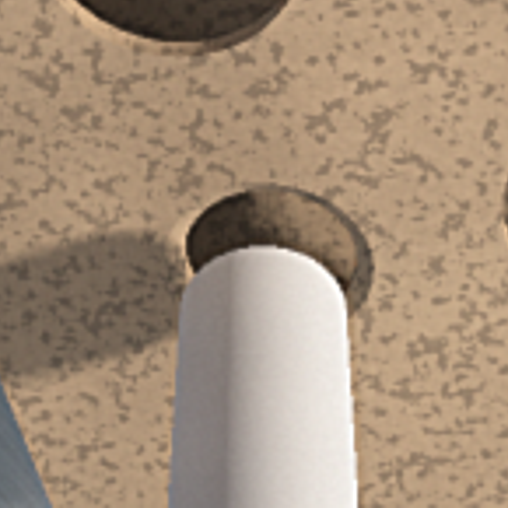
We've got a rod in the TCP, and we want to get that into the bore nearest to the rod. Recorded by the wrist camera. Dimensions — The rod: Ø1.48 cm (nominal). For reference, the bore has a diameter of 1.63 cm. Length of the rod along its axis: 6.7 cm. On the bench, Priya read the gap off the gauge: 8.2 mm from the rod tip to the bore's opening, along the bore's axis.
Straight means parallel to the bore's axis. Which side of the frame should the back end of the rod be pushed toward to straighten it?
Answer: Left
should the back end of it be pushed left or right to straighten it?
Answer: left
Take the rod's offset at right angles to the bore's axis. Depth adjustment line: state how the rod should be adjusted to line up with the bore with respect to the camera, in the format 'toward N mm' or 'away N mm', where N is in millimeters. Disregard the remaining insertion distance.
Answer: away 2.1 mm
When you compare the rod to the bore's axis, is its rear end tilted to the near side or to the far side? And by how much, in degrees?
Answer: near side, 5°
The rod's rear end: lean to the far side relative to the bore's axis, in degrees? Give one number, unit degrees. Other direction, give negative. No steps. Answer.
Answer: -5
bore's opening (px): (269, 265)
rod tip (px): (262, 314)
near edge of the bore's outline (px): (275, 198)
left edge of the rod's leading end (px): (179, 309)
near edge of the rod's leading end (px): (269, 246)
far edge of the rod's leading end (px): (256, 380)
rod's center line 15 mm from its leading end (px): (262, 442)
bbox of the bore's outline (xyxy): [183, 197, 356, 330]
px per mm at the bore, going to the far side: 8.1
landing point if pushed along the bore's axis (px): (269, 248)
